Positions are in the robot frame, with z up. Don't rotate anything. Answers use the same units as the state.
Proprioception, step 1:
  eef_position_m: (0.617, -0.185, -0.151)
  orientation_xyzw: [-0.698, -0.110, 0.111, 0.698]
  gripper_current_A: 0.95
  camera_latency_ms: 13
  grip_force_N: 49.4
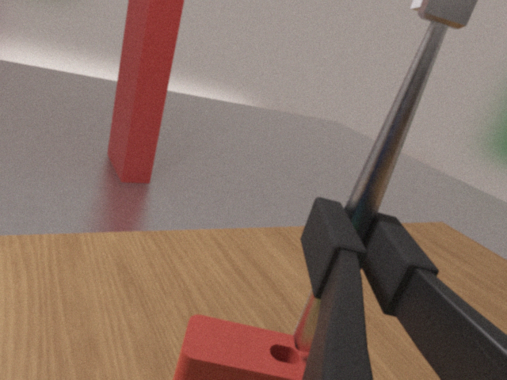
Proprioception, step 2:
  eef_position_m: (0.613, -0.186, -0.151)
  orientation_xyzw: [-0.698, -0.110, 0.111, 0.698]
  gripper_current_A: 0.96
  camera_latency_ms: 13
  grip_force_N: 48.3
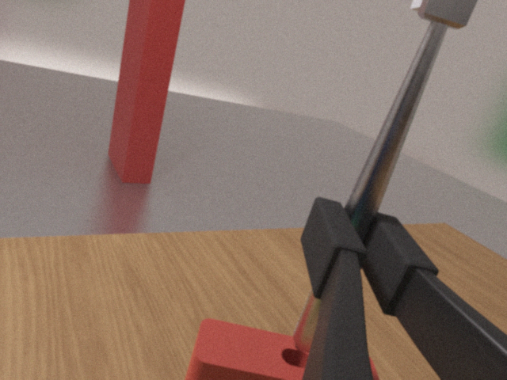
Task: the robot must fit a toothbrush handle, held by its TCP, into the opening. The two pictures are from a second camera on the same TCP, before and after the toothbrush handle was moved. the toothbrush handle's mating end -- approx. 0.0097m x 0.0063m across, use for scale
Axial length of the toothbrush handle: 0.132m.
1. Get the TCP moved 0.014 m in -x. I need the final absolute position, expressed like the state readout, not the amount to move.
(0.599, -0.186, -0.151)
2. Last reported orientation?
[-0.698, -0.110, 0.111, 0.698]
